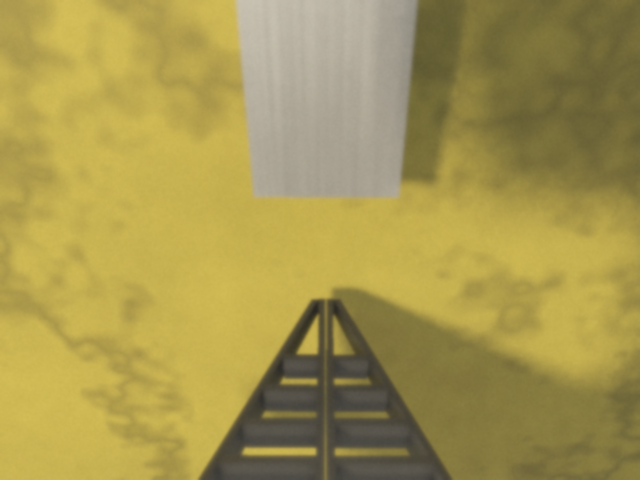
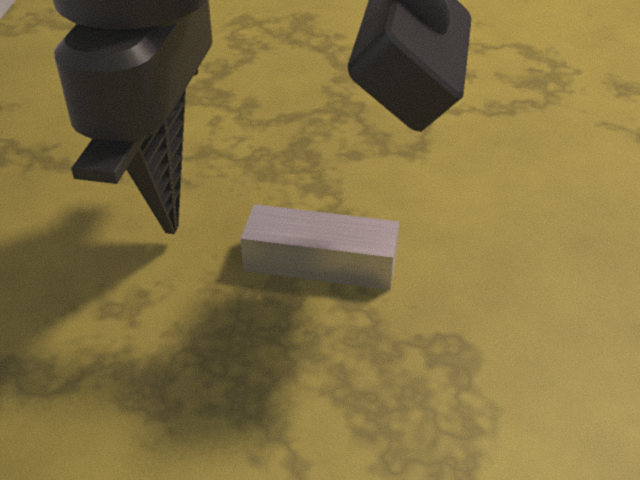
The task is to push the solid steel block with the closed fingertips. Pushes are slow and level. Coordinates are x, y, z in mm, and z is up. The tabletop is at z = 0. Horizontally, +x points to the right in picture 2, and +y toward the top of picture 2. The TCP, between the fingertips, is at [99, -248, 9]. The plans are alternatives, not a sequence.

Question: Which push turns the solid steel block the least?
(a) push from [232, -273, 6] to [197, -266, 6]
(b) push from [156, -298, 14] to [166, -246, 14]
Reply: (a)

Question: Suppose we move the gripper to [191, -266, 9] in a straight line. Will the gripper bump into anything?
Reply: Yes

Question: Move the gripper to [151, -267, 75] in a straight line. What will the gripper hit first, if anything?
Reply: Nothing
